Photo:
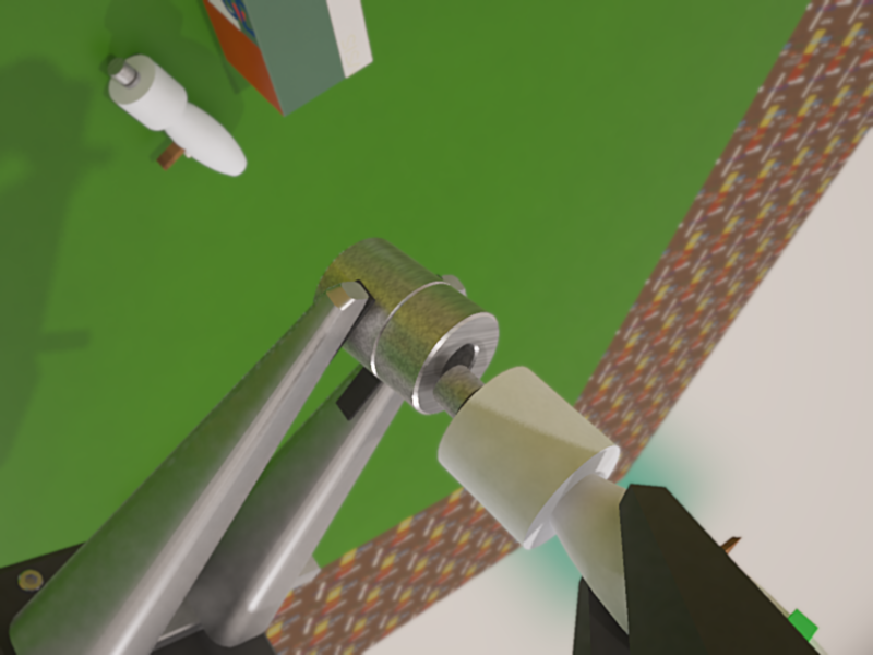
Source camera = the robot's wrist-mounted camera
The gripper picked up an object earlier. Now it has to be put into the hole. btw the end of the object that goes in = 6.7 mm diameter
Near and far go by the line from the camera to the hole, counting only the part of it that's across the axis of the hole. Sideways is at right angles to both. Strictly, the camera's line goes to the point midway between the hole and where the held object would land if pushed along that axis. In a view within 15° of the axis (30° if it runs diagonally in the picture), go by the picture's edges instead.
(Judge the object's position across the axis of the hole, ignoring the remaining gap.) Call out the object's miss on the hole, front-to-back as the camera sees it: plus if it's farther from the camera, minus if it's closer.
-2.2 mm
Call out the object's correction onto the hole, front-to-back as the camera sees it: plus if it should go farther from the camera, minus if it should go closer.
+2.2 mm
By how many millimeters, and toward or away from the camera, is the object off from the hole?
2.2 mm toward the camera.
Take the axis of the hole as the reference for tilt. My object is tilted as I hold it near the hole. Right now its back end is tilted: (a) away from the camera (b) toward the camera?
a
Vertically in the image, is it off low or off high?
Low
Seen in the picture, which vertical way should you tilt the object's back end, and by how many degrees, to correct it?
Up, 4°
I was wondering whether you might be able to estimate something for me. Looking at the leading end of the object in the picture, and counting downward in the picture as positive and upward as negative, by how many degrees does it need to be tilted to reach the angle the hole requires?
+4°
